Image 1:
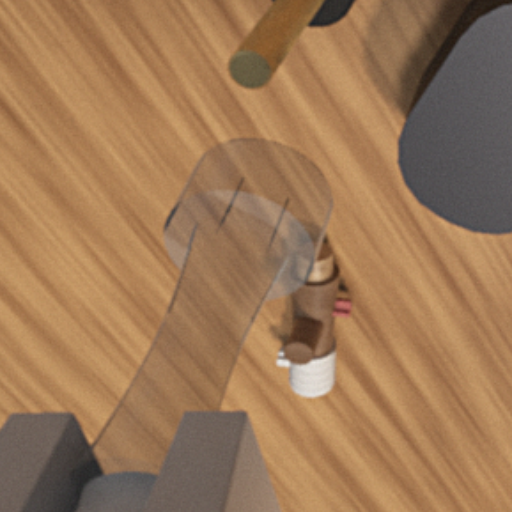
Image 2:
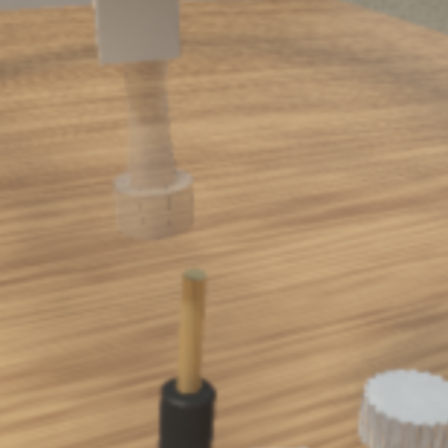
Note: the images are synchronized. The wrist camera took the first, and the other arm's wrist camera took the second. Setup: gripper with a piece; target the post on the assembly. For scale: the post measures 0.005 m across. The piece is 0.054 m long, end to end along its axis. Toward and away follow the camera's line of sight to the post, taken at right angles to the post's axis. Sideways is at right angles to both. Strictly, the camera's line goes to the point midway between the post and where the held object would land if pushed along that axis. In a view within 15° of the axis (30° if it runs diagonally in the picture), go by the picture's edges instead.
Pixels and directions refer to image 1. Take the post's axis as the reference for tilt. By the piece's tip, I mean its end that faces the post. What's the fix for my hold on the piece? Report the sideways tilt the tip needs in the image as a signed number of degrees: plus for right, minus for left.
4°

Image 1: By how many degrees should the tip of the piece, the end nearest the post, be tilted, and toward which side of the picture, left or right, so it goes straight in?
4° to the right

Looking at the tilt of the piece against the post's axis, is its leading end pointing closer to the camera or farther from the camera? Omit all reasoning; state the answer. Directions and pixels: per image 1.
closer

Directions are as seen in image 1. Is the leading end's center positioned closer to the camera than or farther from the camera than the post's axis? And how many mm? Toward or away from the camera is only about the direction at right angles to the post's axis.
farther, 5 mm

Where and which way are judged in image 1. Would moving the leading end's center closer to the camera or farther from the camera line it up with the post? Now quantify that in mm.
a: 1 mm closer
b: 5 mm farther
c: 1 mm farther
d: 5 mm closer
d

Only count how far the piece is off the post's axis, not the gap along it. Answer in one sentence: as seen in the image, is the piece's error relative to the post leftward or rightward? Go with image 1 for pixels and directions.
Its error is rightward.

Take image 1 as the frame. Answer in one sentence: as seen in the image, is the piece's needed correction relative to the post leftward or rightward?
Its needed correction is leftward.

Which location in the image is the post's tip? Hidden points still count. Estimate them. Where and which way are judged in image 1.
[248, 71]

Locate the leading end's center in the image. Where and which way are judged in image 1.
[263, 192]

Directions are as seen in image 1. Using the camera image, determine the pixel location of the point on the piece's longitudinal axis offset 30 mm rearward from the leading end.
[170, 409]

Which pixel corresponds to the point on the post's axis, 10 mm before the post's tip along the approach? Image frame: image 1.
[220, 110]

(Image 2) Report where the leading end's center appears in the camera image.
[156, 224]

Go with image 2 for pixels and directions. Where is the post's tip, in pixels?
[195, 273]

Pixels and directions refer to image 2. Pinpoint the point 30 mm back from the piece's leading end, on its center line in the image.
[145, 74]

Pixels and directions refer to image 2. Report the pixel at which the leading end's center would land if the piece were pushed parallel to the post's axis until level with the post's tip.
[153, 281]

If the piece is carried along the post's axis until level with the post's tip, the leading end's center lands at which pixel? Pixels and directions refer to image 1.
[293, 138]
